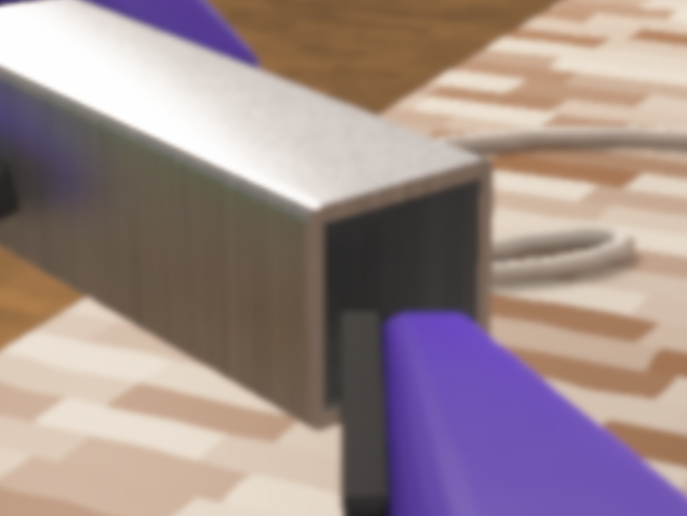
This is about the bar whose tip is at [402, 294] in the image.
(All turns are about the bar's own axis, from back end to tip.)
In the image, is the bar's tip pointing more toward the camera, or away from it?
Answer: toward

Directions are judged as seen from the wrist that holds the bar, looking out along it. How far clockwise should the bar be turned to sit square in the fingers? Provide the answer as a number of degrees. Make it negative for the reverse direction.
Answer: 10
